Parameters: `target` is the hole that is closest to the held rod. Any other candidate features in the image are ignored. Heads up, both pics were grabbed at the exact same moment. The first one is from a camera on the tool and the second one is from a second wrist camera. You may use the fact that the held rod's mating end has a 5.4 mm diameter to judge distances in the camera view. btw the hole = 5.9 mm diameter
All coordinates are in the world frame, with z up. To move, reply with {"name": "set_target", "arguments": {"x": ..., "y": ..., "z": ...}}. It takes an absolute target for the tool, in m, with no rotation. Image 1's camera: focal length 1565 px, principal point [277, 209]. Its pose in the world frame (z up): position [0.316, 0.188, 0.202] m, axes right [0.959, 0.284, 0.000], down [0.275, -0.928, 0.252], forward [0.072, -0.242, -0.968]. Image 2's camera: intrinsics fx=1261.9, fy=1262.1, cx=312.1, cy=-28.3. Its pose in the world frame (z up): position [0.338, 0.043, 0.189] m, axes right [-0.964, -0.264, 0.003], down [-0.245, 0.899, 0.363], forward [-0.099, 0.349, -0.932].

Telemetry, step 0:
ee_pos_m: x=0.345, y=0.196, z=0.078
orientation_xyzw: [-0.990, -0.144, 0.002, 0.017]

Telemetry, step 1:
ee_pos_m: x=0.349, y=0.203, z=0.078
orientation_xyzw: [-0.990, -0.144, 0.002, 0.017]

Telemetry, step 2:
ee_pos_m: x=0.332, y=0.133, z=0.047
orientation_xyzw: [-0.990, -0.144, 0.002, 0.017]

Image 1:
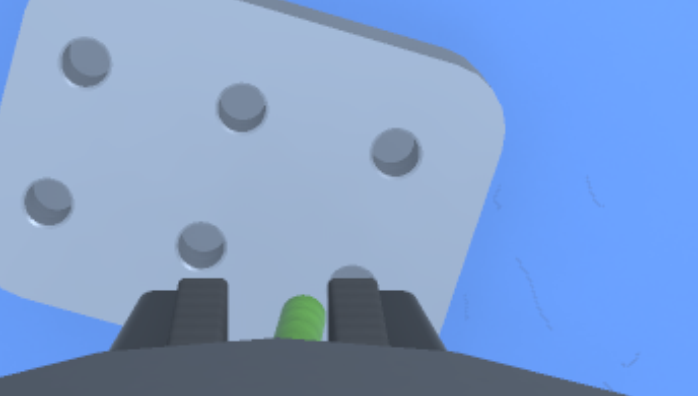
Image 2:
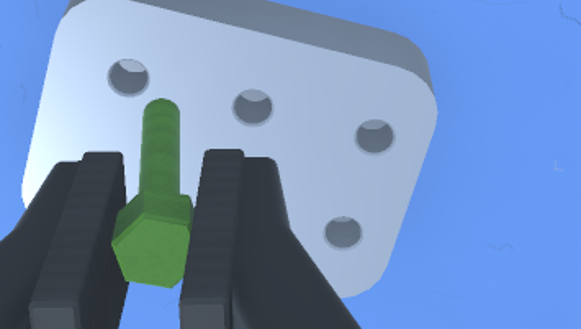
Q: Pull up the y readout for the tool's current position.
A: 0.133
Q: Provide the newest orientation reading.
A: [-0.990, -0.144, 0.002, 0.017]
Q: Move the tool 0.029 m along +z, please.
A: {"name": "set_target", "arguments": {"x": 0.332, "y": 0.133, "z": 0.076}}
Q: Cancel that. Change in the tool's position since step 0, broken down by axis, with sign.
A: x=-0.013, y=-0.063, z=-0.031
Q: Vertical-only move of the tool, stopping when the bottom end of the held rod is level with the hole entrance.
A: {"name": "set_target", "arguments": {"x": 0.332, "y": 0.133, "z": 0.036}}
